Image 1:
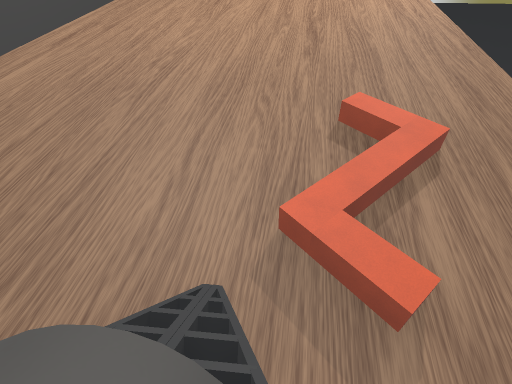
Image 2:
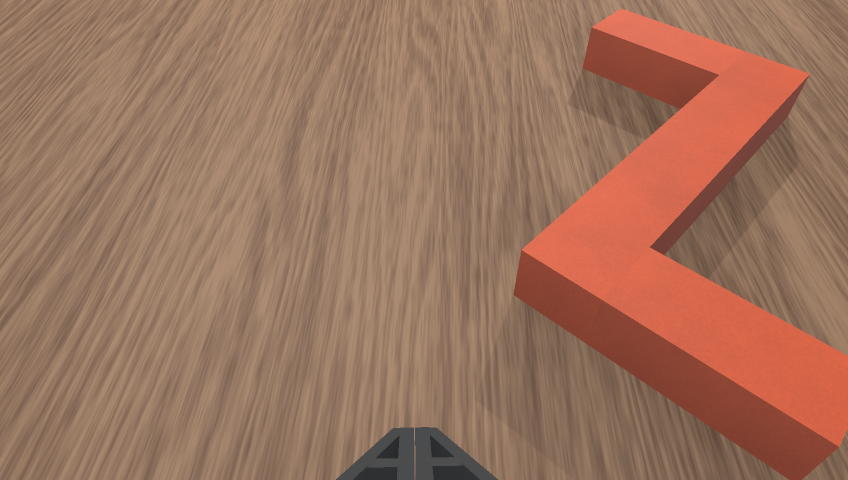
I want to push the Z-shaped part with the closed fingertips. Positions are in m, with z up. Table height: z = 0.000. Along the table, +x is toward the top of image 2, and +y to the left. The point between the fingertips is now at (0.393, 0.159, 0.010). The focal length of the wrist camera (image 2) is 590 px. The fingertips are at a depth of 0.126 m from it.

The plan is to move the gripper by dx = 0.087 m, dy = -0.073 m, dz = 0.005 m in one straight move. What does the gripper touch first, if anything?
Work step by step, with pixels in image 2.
Path of the gripper's tip: (414, 439) to (652, 165)
Height above the table: 0.010 m to 0.015 m
After 0.049 m, a finger hits the Z-shaped part at (558, 284).
Answer: The Z-shaped part
